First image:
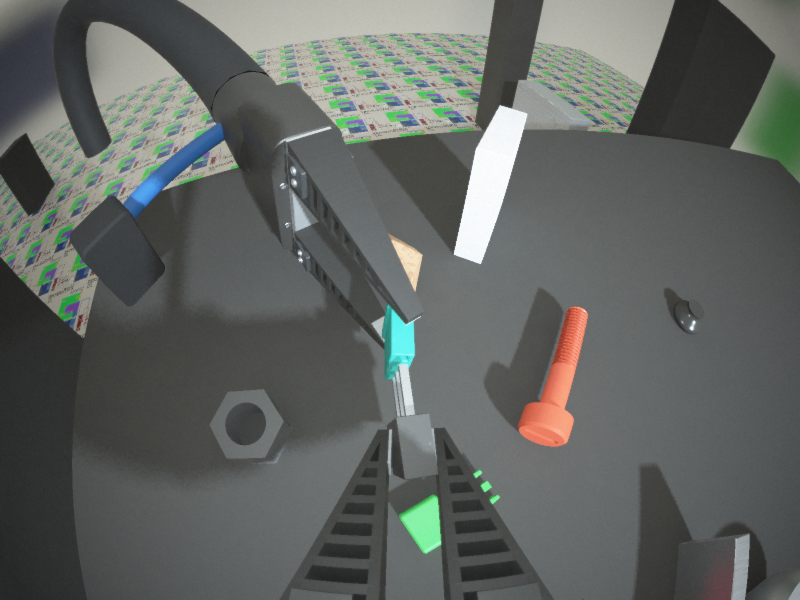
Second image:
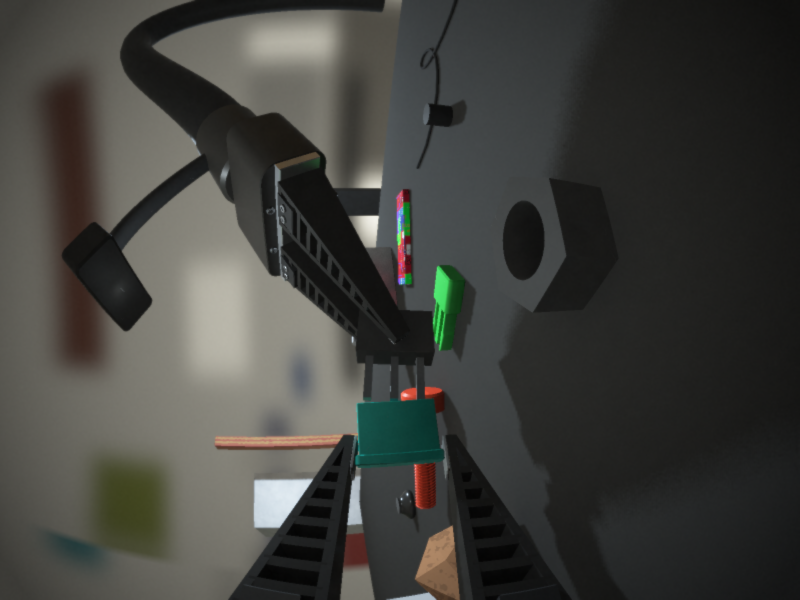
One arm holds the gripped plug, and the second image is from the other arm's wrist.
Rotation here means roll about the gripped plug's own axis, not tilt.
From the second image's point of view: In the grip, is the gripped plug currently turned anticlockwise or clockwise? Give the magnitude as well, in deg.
Anticlockwise, 10.0 deg

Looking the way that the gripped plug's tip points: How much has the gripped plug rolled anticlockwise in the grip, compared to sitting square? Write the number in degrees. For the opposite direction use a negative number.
-10.0

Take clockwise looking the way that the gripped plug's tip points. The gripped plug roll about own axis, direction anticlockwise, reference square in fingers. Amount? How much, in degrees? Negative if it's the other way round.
-10.0

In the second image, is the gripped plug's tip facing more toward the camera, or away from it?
Toward
